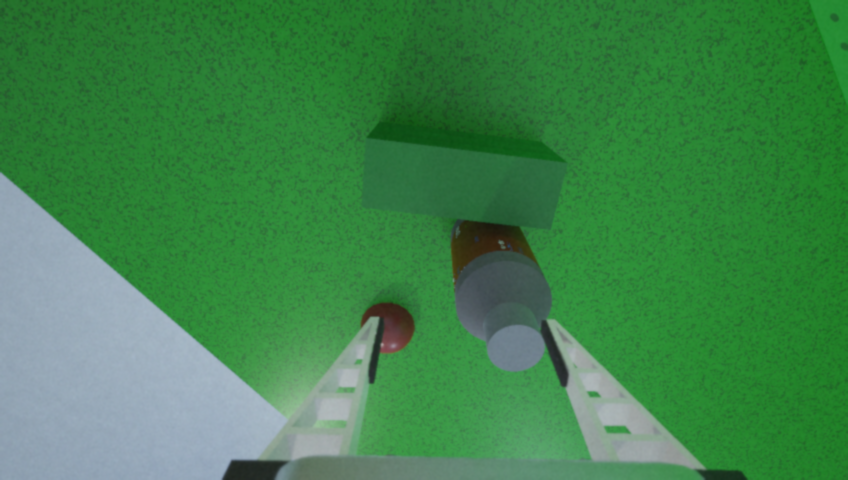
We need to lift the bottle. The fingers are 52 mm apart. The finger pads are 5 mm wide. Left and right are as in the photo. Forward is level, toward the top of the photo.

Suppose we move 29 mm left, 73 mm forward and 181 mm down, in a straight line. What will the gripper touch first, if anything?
Nothing

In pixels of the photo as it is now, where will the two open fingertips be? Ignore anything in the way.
(366, 71) and (445, 71)

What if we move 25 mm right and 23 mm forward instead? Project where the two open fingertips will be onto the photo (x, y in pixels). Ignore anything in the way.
(460, 263) and (628, 264)

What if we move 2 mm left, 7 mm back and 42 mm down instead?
(390, 280) and (511, 281)

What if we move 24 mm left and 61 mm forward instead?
(291, 138) and (478, 139)

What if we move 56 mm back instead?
(388, 444) and (523, 447)

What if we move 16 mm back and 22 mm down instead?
(392, 324) and (523, 326)

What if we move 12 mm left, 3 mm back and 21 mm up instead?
(334, 372) and (512, 375)

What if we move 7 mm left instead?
(363, 322) and (518, 324)

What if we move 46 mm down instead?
(395, 261) and (516, 263)
